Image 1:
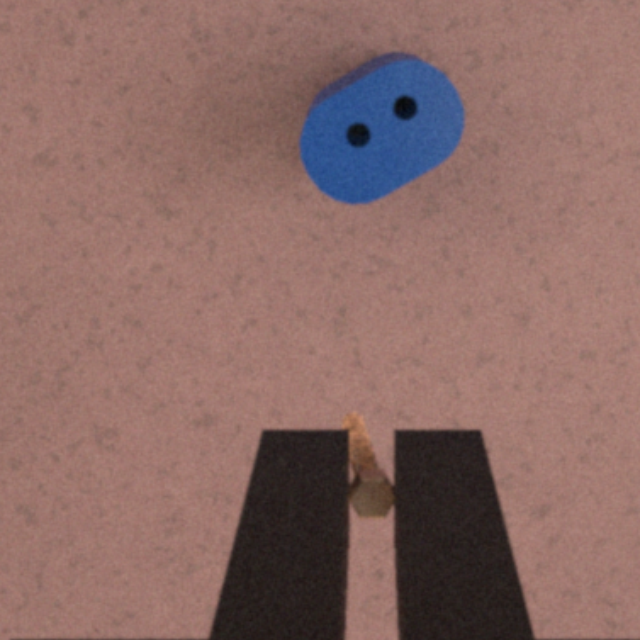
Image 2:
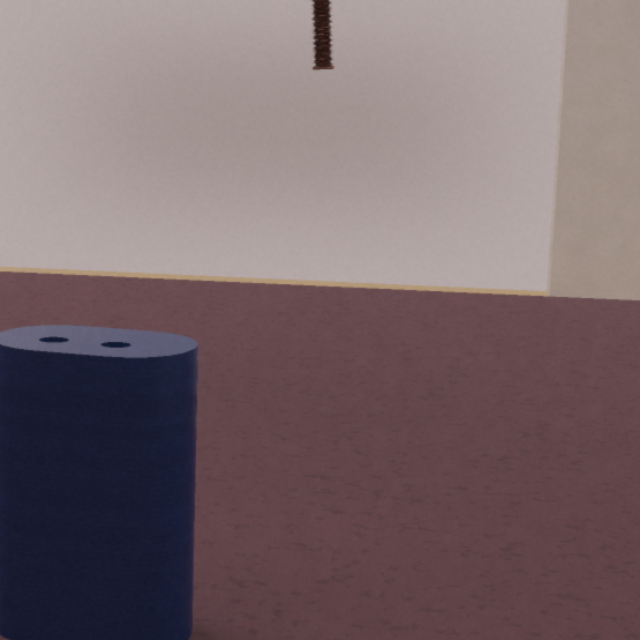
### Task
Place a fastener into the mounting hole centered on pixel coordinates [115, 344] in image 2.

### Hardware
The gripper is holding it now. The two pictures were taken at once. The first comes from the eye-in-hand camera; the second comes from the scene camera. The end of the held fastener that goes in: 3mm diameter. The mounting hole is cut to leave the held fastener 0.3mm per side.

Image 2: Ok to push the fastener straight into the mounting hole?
No. Tilt the fastener's tail end 3° right and 3° closer to the camera, pivoting on its leading end. Shift the fastener 25.0 mm left and 22.6 mm closer to the camera. Then slide it straight in.
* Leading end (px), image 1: x=352, y=423
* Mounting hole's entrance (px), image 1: x=358, y=135
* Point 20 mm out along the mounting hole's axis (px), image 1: x=360, y=150
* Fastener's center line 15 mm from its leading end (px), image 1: x=363, y=463
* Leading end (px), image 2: x=323, y=69
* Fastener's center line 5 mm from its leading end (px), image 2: x=322, y=29
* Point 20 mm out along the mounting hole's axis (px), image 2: x=117, y=178
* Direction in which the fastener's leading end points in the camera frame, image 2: [0.04, 0.98, 0.18]
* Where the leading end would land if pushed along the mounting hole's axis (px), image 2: x=314, y=315
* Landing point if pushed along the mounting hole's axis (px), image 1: x=350, y=354
